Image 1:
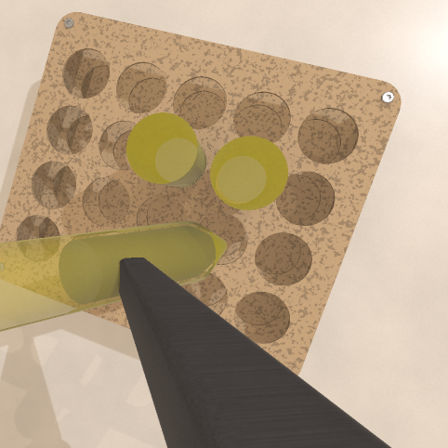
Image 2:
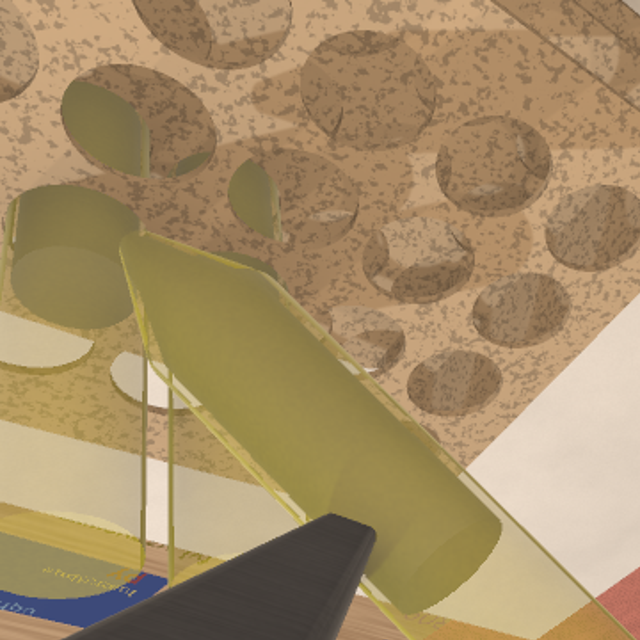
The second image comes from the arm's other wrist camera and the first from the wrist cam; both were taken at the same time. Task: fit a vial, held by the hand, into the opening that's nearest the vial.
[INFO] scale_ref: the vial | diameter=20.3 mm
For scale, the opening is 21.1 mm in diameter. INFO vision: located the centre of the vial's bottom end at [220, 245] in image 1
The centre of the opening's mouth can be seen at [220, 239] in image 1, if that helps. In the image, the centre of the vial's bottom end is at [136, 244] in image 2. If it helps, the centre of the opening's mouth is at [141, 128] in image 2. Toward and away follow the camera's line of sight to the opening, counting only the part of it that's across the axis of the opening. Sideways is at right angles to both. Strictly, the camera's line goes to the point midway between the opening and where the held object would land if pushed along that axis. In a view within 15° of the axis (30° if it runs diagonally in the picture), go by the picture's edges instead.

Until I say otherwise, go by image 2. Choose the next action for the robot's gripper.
Tilt the vial's back end 33 degrees left, pivoting on its leading end. Then slide it straight in.
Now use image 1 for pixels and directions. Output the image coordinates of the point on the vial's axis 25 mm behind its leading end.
[176, 253]
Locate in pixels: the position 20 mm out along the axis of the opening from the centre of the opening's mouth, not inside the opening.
[220, 243]
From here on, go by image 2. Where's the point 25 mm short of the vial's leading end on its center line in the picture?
[249, 359]
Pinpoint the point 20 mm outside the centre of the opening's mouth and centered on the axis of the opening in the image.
[139, 209]
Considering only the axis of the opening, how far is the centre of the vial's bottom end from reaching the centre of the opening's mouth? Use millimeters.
28.0 mm
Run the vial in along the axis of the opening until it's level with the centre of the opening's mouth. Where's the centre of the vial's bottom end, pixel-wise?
[139, 128]
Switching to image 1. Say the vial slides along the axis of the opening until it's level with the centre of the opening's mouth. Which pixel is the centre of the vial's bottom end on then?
[221, 238]
